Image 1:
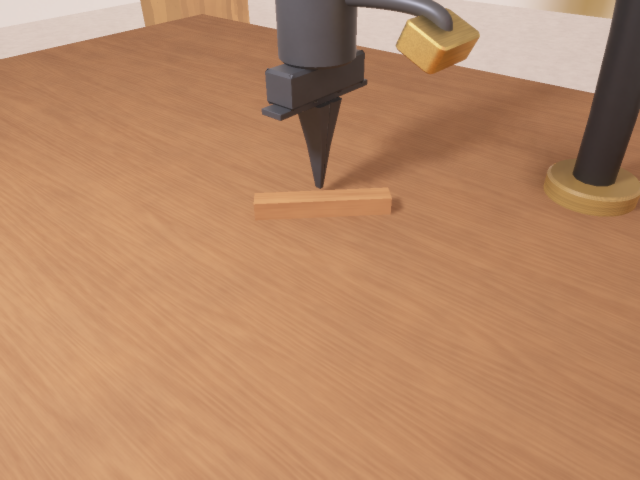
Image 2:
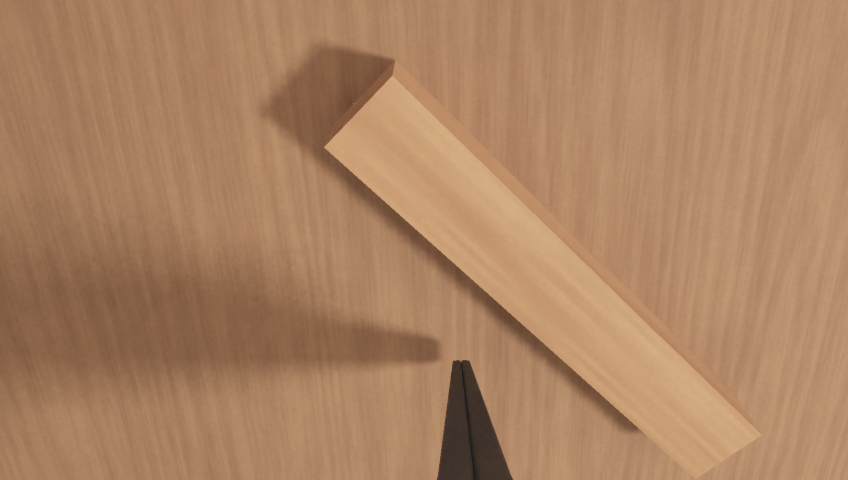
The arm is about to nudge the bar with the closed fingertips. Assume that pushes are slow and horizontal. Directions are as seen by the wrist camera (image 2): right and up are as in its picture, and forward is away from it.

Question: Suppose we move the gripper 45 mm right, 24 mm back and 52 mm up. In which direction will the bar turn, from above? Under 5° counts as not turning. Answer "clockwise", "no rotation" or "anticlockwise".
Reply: clockwise
